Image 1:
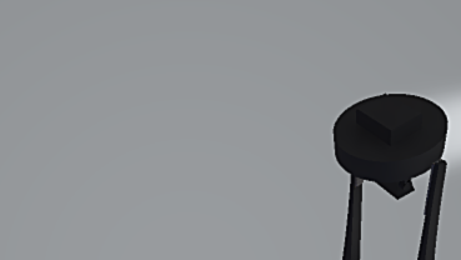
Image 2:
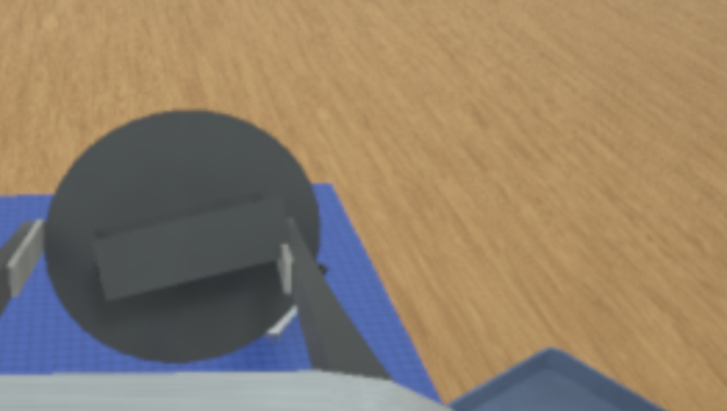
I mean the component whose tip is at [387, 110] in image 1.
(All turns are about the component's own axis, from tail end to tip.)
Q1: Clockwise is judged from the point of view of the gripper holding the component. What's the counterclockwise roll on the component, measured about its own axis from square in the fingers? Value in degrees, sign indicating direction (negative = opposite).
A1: 12.2
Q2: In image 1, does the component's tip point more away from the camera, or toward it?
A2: toward
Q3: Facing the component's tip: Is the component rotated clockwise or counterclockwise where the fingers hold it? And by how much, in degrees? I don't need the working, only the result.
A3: clockwise, 12.2°
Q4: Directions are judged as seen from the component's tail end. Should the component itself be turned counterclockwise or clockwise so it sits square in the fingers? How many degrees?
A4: clockwise, 12.2°
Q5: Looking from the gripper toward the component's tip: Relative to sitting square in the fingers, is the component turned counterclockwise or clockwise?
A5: counterclockwise
